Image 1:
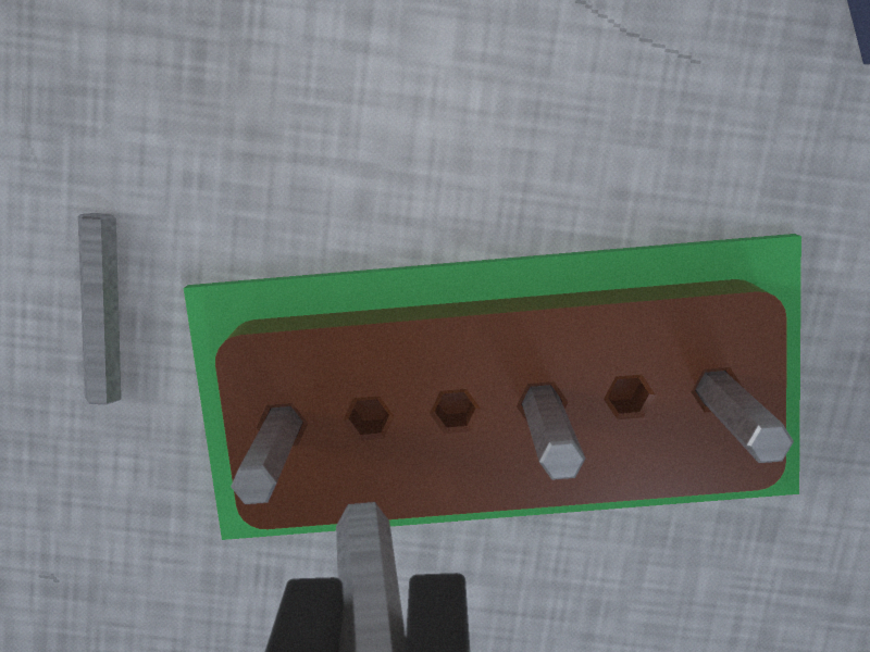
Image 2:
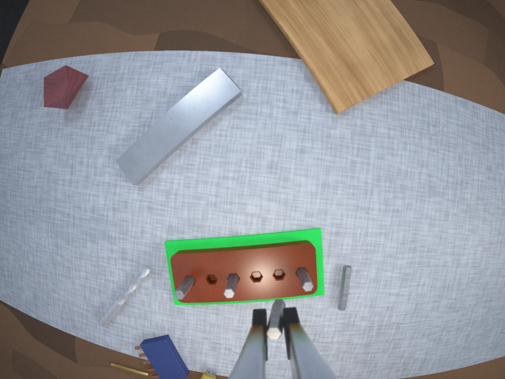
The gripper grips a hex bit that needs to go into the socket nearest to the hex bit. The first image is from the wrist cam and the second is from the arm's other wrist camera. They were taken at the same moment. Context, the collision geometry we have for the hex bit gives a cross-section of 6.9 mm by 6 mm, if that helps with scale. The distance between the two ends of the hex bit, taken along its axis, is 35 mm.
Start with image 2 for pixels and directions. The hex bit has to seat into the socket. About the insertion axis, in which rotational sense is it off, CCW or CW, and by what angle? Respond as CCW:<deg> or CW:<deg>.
CW:3
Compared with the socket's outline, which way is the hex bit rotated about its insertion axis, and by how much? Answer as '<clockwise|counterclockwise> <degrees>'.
clockwise 3
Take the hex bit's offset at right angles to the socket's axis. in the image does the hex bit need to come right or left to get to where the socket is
right
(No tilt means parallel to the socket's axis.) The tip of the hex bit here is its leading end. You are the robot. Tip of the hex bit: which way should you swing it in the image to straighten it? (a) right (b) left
b
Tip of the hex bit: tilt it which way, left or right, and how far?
6° to the left
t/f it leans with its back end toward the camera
true
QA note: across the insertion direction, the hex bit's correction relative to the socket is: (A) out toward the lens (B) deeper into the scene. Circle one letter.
A
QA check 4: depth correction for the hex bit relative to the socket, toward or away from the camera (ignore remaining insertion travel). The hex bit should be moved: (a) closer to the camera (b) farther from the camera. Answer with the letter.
a
